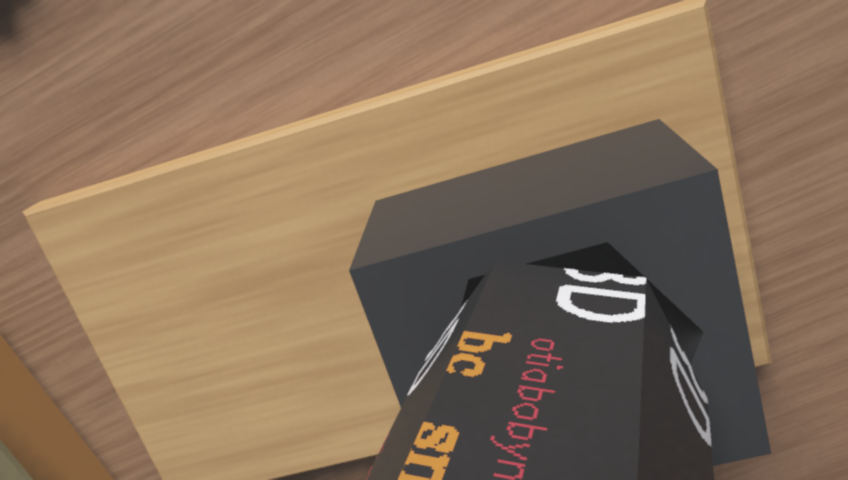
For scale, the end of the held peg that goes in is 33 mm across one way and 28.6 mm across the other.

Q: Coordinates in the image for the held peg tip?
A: (560, 376)
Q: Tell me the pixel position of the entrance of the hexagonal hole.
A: (566, 365)
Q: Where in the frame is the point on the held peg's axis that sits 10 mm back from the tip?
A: (549, 428)
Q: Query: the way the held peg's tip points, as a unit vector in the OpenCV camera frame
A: [0.28, -0.41, 0.87]
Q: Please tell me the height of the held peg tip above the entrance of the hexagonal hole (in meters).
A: 0.004 m
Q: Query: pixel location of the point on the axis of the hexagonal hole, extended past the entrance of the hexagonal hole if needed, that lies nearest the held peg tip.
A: (570, 381)
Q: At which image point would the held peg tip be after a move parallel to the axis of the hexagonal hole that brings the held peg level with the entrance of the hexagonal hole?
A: (557, 359)
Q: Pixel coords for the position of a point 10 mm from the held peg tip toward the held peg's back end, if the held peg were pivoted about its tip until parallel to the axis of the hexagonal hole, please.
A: (571, 425)
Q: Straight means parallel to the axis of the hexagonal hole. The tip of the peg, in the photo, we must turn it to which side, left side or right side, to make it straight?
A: left
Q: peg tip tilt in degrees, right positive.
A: 13
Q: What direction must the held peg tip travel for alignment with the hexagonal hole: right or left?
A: right
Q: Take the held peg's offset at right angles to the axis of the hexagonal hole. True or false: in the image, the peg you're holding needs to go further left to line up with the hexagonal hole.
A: False
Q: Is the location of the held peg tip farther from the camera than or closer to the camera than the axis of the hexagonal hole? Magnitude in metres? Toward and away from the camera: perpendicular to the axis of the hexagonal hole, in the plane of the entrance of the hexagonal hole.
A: closer, 0.001 m
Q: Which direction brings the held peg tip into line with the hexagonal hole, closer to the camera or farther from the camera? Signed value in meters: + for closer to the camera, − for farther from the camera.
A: -0.001
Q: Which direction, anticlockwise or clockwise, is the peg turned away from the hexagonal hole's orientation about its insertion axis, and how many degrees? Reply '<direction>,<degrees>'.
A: clockwise,18
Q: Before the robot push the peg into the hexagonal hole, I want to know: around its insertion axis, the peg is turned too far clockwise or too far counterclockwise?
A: Too far clockwise
